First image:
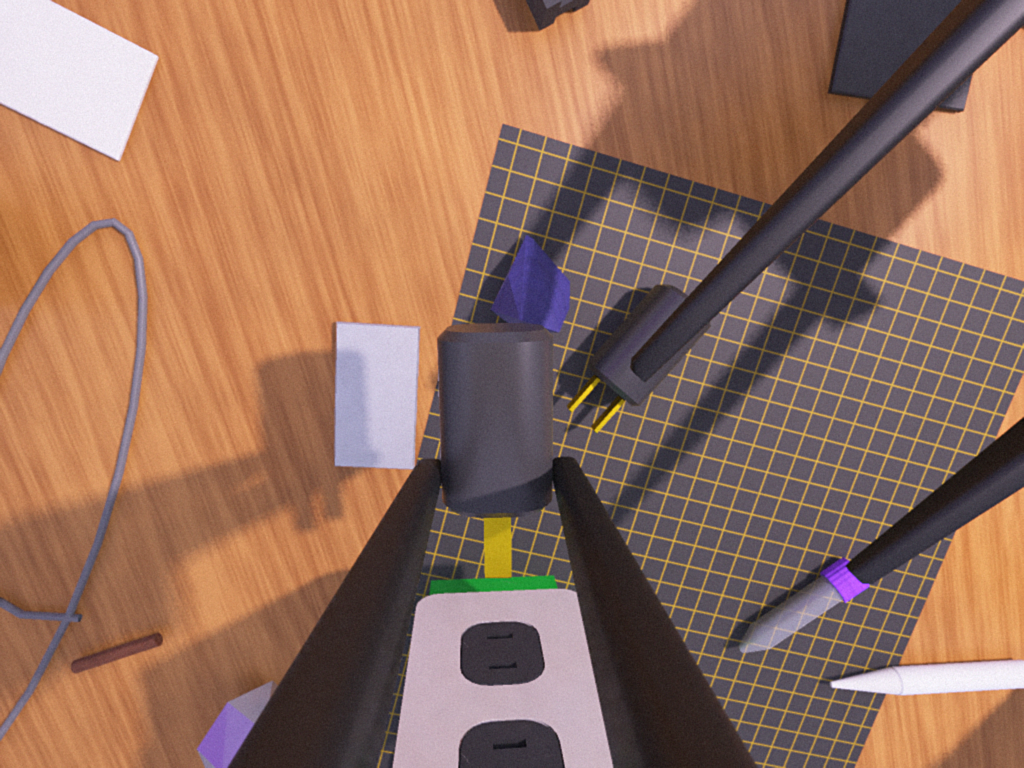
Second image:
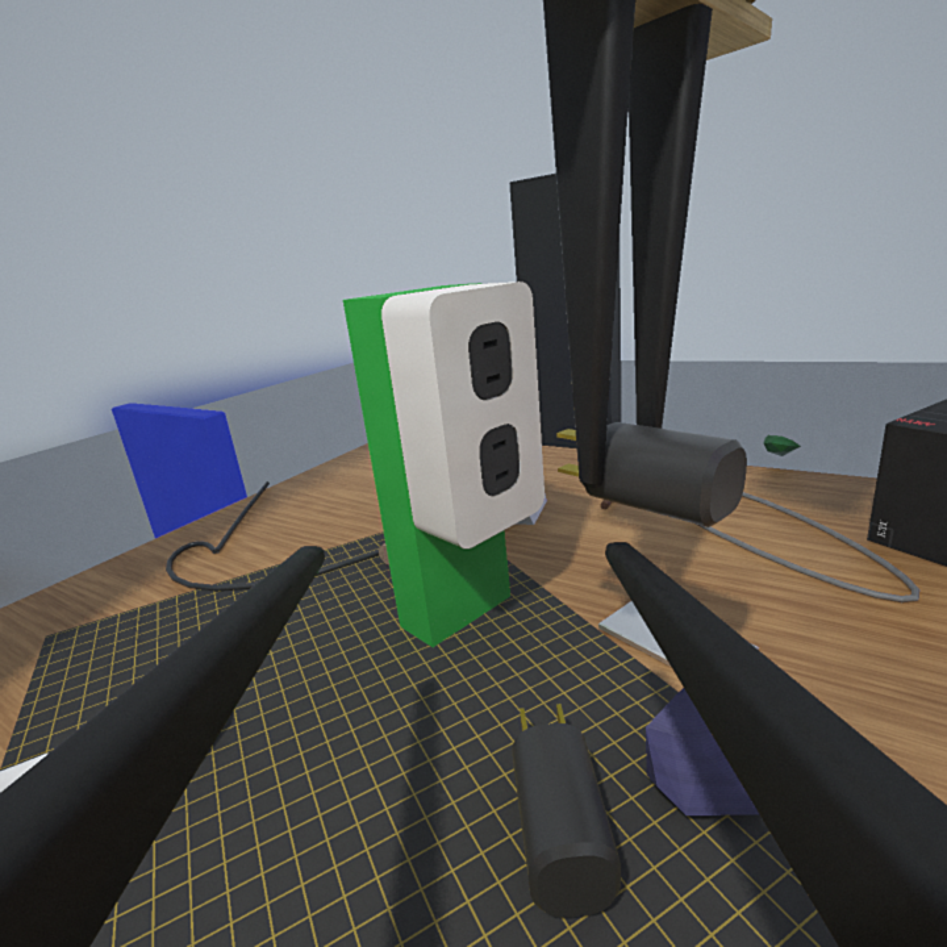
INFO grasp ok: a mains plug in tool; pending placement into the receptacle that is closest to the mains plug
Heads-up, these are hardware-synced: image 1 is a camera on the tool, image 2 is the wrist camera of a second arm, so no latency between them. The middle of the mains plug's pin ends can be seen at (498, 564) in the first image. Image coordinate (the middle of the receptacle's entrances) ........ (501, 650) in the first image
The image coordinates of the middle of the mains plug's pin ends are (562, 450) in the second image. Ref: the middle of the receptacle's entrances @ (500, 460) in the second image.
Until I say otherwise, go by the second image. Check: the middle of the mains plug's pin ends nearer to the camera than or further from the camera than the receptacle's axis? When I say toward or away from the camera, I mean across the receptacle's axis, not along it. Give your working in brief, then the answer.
The second image: tip at (562, 450), receptacle at (500, 460)
The first image: tip at (498, 564), receptacle at (501, 650)
Let g be the gap along the axis, d the offset away from the second image's camera, and s the offset downward in the second image
s ≈ -8.6 mm
In the second image it looks 20.1 mm out along the axis: 0.74 g + 0.67 d + 0.02 s = 20.1
In the first image it looks -0.5 mm across the axis (right is positive): -0.92 d + 0.39 s = -0.5
Solving: g = 30.2 mm, d = -3.1 mm
Final answer: Nearer
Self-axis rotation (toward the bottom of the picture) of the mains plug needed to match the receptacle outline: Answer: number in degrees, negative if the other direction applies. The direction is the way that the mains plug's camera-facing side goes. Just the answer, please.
3
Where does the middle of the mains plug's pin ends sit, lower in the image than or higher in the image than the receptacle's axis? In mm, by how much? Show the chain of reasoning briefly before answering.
Tip at (562, 450), receptacle at (500, 460)
Gap along the axis ≈ 30.2 mm
Pushed straight in, it lands at (500, 437)
Its miss has a component of 22.0 px toward the top of the picture
Scale that way ≈ 2.56 px/mm
Offset = 22.0 / 2.56 = 8.6 mm
Final answer: 8.6 mm higher
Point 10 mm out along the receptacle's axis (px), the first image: (500, 616)
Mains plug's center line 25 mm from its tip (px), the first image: (497, 467)
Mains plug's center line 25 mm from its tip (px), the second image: (624, 463)
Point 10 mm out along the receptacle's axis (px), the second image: (519, 464)
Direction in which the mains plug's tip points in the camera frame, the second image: [-0.69, -0.19, 0.70]
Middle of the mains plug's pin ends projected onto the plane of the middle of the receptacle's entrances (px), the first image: (499, 672)
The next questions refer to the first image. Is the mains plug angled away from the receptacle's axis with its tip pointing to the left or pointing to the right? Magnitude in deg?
0°
